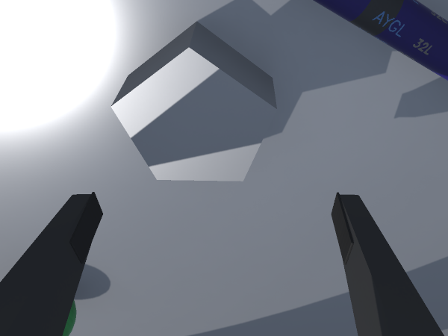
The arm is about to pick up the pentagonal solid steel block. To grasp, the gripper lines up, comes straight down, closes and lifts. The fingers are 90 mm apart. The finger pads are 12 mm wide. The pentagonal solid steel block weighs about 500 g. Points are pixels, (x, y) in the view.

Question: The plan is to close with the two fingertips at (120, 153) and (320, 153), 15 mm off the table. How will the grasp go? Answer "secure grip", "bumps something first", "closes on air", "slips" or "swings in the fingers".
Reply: secure grip
